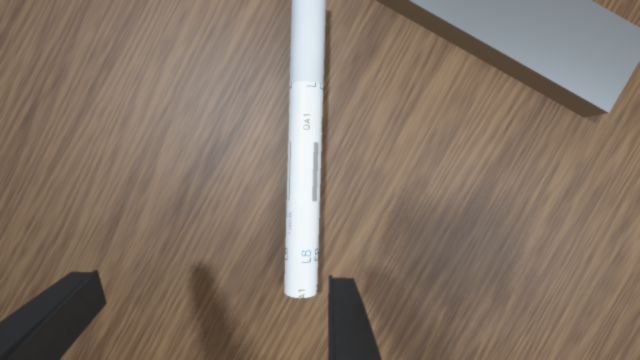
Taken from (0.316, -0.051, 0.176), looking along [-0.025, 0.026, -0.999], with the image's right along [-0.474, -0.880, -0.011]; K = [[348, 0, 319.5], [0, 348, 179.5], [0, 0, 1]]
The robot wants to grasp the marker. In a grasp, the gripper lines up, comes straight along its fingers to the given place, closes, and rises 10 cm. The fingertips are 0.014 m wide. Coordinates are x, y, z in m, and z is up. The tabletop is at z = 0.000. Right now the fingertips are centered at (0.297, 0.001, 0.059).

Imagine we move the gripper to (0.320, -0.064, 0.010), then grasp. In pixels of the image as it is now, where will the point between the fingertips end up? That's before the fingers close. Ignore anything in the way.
(345, 146)

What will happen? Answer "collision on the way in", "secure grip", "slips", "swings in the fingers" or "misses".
secure grip

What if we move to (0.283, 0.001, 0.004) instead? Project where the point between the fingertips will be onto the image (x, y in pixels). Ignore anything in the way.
(263, 274)

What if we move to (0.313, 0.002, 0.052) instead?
(198, 245)
